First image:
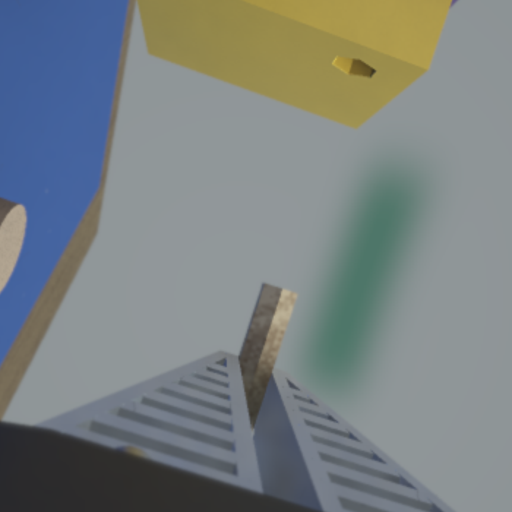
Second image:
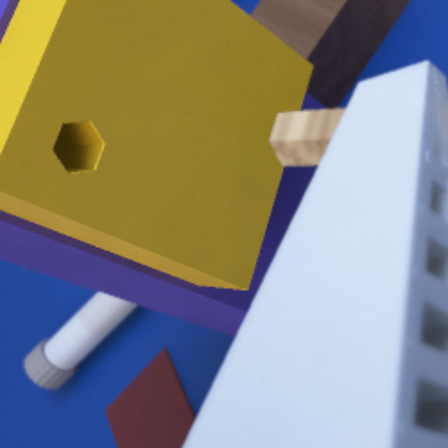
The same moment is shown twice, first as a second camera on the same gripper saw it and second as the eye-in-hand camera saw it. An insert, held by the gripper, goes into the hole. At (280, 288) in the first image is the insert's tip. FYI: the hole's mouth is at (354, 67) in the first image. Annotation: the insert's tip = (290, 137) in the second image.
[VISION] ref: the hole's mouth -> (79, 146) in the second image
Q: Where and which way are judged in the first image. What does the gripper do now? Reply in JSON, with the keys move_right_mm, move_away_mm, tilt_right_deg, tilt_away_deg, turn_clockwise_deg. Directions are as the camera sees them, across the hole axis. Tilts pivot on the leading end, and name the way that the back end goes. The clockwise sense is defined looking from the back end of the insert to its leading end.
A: {"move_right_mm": 0.0, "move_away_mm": -0.2, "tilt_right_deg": 0, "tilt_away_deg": 0, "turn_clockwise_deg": 0}
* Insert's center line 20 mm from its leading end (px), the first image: (247, 387)
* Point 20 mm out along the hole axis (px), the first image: (320, 168)
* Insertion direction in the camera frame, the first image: [0.32, -0.95, -0.02]
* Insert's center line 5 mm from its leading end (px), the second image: (320, 136)
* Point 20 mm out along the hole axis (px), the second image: (164, 143)
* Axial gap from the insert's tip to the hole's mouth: 44.0 mm
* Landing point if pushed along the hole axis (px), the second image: (79, 145)
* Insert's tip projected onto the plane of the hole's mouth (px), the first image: (353, 67)
